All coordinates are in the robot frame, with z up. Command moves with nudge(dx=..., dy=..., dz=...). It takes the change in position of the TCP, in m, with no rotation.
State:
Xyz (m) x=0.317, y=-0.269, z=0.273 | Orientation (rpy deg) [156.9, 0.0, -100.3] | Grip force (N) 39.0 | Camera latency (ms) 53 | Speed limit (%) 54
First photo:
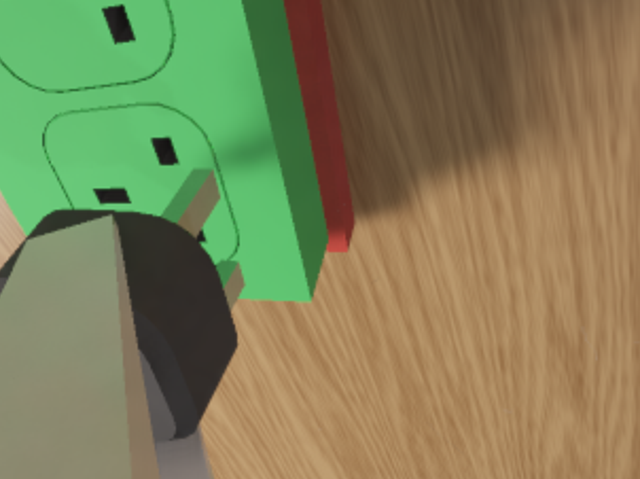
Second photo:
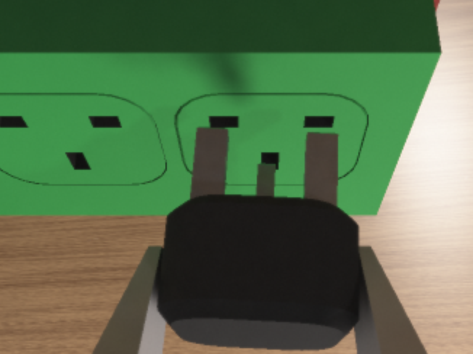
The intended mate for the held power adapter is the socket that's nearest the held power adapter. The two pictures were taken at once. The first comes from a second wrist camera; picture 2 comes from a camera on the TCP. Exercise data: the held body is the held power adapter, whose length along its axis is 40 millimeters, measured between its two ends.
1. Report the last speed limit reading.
54%
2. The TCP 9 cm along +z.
nudge(dx=0.000, dy=0.000, dz=0.090)
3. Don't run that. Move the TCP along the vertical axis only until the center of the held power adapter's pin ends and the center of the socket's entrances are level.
nudge(dx=0.000, dy=0.000, dz=-0.012)
